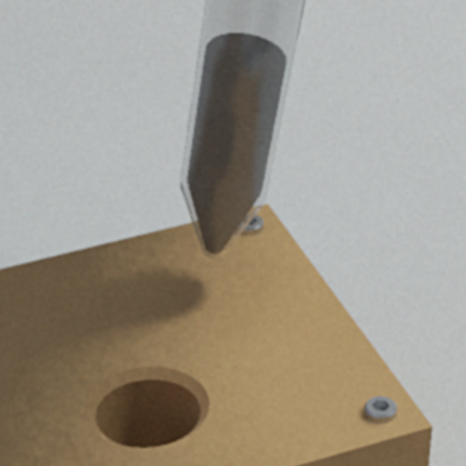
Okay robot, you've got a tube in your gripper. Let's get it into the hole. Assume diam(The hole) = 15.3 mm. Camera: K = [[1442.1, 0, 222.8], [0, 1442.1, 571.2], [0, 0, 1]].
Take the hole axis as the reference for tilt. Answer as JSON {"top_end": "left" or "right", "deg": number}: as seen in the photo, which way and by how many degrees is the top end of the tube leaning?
{"top_end": "right", "deg": 10}

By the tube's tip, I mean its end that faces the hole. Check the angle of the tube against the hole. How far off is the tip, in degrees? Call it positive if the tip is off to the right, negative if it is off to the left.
-10°

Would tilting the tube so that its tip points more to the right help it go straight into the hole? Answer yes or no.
yes

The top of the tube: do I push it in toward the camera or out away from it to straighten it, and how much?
Out away from the camera, 4 degrees

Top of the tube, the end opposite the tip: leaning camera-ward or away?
Camera-ward

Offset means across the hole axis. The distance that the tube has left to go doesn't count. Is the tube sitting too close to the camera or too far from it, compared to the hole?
Too far

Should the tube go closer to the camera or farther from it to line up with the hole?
Closer

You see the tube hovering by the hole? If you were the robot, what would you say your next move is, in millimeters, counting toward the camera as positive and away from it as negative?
+29 mm

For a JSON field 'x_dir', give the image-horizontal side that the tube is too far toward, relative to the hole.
right

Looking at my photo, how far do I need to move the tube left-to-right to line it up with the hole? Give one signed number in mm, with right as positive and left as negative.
-11 mm

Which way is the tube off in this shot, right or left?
It's off to the right.
